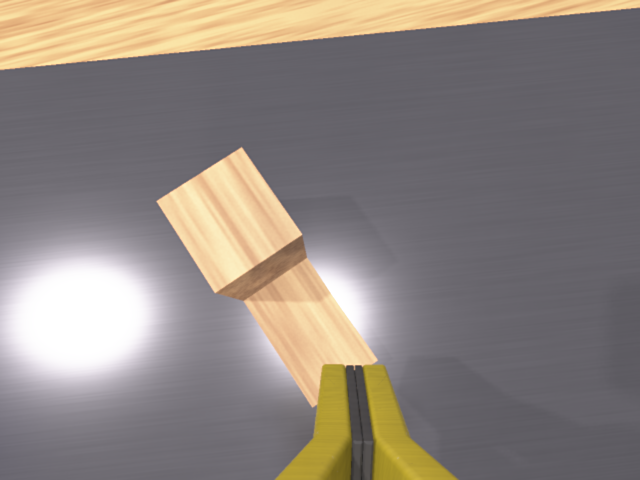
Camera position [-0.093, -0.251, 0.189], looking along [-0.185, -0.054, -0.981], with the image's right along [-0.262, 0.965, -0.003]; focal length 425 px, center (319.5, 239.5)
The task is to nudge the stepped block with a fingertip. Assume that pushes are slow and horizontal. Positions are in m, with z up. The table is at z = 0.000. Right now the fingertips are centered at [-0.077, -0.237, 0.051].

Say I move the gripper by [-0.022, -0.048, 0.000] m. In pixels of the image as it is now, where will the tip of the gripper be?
[226, 280]

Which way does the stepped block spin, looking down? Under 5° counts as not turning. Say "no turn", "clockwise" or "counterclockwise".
clockwise

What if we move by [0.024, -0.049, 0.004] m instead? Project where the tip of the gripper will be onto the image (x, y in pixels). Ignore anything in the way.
[172, 425]

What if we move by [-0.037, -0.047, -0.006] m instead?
[245, 240]
